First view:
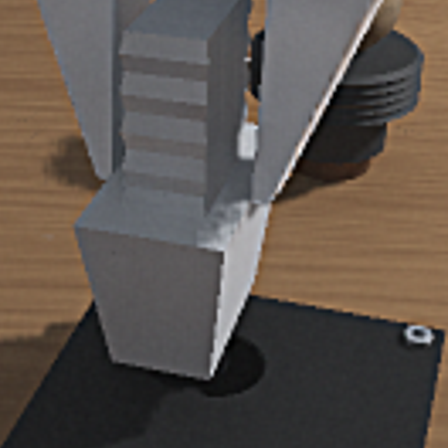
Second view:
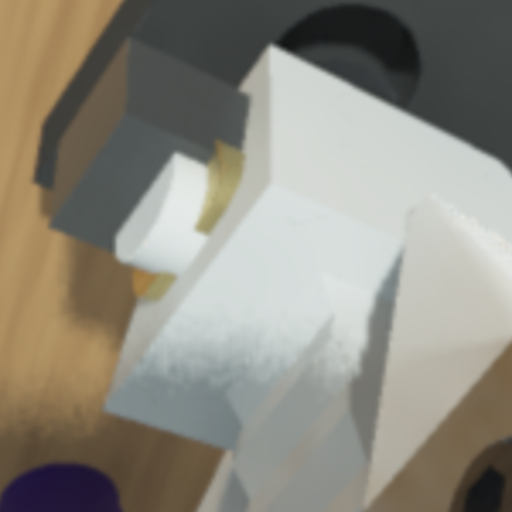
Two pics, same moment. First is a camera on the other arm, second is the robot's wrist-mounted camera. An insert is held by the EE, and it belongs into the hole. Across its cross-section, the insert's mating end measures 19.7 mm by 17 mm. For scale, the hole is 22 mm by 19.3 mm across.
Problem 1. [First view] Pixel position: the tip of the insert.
(186, 361)

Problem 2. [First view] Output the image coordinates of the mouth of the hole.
(214, 362)

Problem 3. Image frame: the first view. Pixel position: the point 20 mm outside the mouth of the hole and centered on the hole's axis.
(216, 279)

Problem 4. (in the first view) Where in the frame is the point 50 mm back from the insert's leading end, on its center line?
(188, 133)

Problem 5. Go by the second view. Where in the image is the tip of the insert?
(330, 116)

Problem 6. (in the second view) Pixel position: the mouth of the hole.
(344, 78)

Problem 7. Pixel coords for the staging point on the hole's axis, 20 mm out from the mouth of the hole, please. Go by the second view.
(377, 177)

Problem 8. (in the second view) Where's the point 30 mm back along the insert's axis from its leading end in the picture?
(378, 286)

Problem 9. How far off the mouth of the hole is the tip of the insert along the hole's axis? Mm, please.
0 mm

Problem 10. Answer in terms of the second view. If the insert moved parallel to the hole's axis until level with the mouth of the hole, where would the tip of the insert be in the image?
(330, 116)

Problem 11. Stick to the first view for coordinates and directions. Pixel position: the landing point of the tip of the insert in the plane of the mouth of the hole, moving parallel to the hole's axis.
(186, 362)

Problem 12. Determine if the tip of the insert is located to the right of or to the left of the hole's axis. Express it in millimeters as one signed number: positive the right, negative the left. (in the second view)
-3

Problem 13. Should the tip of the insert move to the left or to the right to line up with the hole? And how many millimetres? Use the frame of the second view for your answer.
Right, 3 mm

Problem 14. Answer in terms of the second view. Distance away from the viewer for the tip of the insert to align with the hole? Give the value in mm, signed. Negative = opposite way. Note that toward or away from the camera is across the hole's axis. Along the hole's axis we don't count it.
-5

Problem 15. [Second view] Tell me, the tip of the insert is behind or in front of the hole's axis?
Behind
